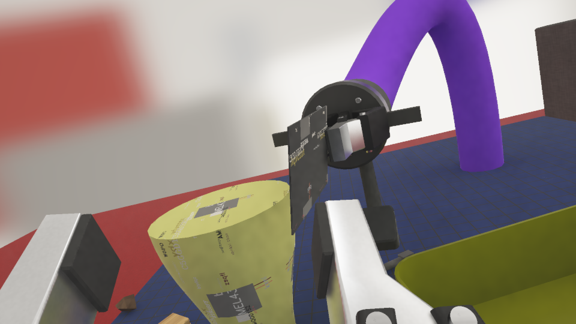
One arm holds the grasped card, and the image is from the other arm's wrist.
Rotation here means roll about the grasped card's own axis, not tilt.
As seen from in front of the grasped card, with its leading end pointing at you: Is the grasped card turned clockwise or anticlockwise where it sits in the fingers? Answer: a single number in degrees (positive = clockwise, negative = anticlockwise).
11.2
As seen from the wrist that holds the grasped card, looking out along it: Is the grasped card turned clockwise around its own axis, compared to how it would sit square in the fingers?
no
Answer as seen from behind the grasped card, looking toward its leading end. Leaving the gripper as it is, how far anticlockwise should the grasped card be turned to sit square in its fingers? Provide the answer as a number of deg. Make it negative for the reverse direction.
-11.2
